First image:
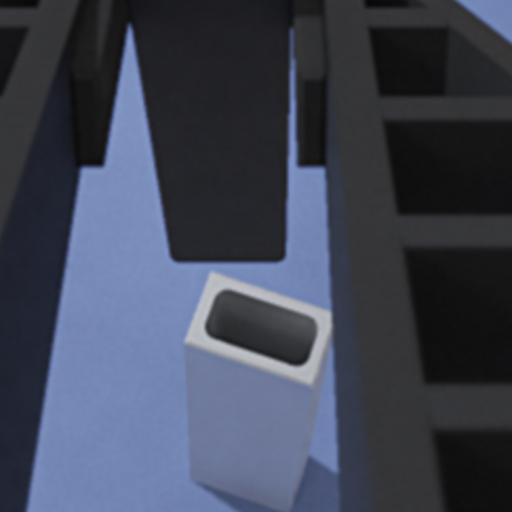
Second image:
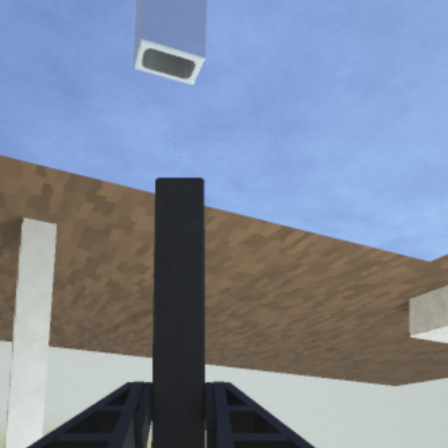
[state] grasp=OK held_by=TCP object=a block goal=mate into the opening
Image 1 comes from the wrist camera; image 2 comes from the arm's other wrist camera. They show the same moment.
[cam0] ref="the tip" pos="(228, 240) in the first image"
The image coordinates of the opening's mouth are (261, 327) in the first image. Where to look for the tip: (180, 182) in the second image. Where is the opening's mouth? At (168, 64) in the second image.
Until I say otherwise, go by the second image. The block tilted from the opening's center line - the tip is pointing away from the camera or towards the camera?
Away
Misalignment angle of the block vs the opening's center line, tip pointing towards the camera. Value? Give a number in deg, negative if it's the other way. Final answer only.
-2
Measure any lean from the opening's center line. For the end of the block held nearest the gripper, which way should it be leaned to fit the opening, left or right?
left
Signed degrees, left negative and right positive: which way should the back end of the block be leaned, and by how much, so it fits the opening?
-2°
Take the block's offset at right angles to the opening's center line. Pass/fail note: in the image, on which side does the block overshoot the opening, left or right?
Right
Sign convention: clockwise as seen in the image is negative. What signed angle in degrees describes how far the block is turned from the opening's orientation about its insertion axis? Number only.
19
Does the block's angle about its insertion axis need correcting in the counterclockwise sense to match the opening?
No.
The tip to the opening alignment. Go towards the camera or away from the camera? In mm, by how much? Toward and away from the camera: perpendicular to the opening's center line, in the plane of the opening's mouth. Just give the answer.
Away, 3.1 mm
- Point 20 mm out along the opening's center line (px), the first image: (265, 278)
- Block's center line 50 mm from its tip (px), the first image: (215, 58)
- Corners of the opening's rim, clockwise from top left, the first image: (218, 285), (322, 319), (305, 371), (200, 335)
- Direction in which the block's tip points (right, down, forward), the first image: [0.00, 0.48, 0.88]
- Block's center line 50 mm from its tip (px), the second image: (179, 347)
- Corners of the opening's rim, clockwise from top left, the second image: (145, 46), (197, 61), (189, 80), (139, 66)
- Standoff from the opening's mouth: 39.9 mm
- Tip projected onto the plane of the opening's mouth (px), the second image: (185, 57)
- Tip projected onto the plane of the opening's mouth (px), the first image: (225, 345)
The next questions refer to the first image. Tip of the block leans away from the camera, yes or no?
Yes
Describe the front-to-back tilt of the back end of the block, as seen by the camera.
Leaning toward the camera
